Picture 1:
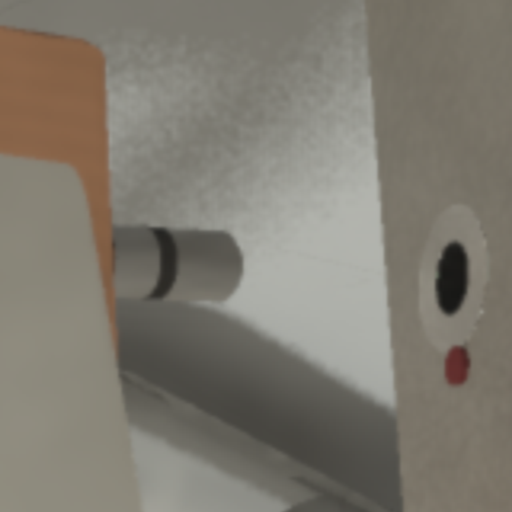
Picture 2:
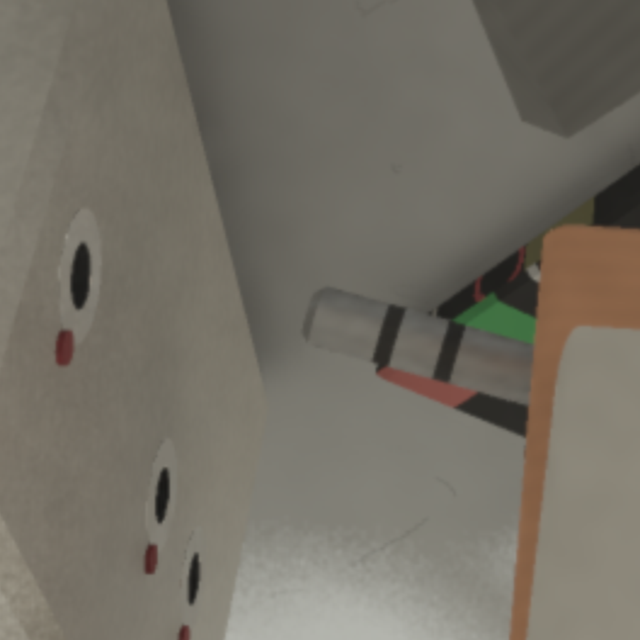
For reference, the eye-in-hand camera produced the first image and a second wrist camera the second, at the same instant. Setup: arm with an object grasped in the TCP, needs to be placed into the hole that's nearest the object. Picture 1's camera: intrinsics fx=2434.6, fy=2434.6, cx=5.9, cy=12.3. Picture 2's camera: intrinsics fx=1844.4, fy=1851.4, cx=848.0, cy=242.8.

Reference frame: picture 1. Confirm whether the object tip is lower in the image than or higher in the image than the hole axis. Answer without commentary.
lower

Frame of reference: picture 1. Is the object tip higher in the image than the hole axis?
no

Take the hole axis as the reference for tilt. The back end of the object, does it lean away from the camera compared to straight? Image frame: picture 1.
No

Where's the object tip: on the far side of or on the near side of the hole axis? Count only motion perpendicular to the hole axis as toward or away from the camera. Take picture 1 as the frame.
near side

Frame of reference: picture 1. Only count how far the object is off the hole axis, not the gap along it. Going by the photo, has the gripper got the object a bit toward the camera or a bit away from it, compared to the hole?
A bit toward the camera, 1.2 mm.
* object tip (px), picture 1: (229,266)
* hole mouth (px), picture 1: (452,278)
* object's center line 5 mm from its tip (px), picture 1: (144,262)
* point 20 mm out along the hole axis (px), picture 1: (83,233)
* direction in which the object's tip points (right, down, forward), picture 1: [0.87, 0.09, 0.48]
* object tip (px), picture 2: (308,312)
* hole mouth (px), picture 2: (80,275)
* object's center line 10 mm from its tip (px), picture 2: (479,360)
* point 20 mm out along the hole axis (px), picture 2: (441,296)
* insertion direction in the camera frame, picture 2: [-0.99, -0.06, -0.11]
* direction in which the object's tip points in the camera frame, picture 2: [-0.94, -0.28, -0.18]
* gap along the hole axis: 12.6 mm
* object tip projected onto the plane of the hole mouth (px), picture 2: (78,300)
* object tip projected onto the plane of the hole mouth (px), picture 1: (461,294)
